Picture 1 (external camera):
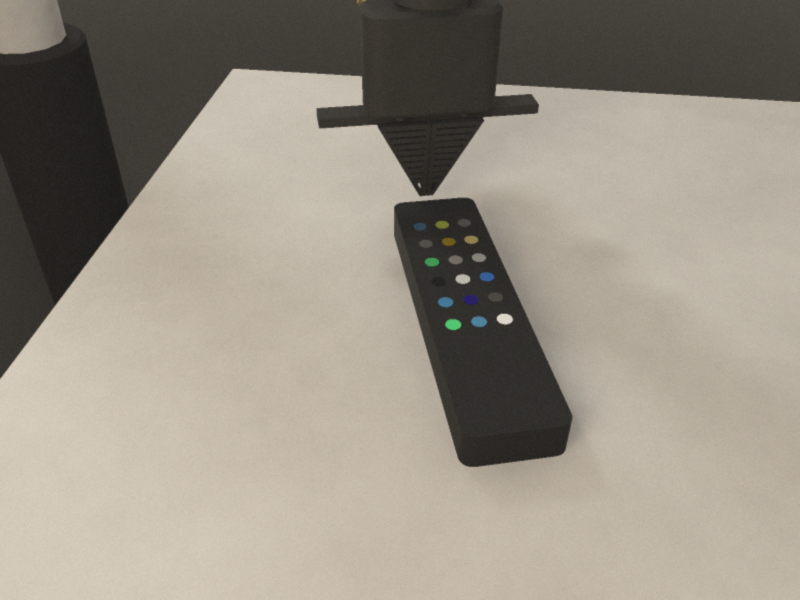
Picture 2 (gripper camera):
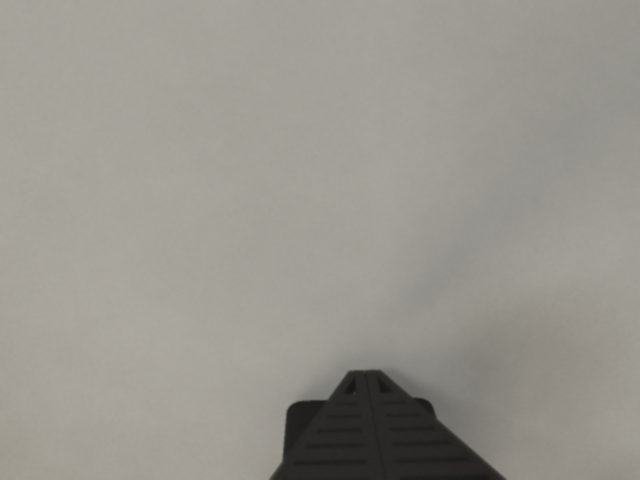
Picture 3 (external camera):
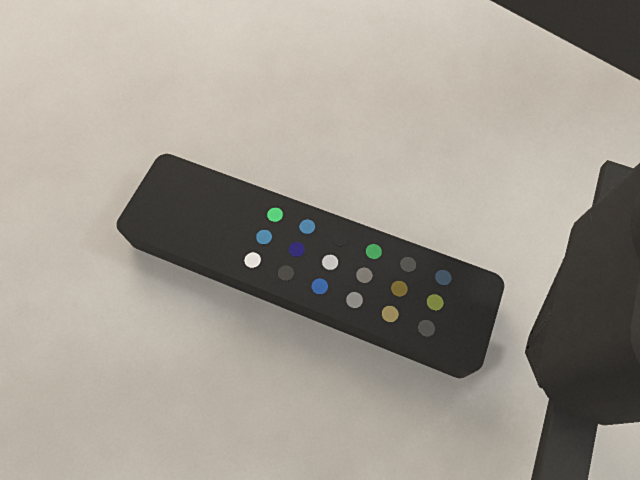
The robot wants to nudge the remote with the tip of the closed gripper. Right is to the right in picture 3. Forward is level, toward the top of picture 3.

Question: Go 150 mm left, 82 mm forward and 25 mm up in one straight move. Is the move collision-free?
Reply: No.
